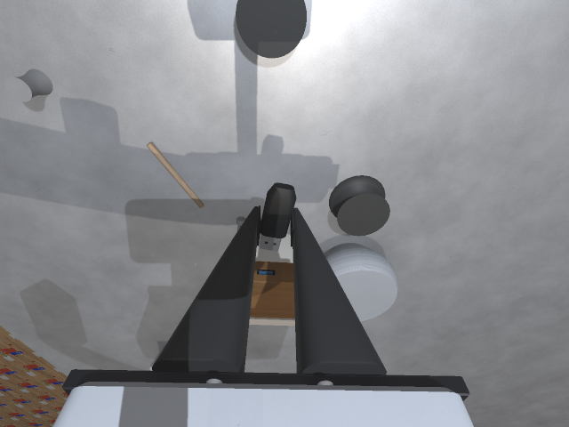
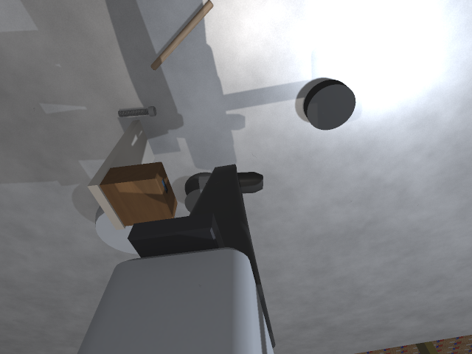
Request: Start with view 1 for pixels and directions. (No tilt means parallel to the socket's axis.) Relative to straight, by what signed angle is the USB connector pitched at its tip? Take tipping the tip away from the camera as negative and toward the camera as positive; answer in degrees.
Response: +2°
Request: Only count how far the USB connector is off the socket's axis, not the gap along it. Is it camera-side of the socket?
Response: Yes.
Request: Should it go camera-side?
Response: No.
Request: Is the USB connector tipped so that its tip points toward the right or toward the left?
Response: Its tip points toward the left.
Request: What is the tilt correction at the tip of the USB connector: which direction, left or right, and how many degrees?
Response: Right, 6°
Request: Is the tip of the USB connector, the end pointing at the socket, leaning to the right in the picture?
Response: No
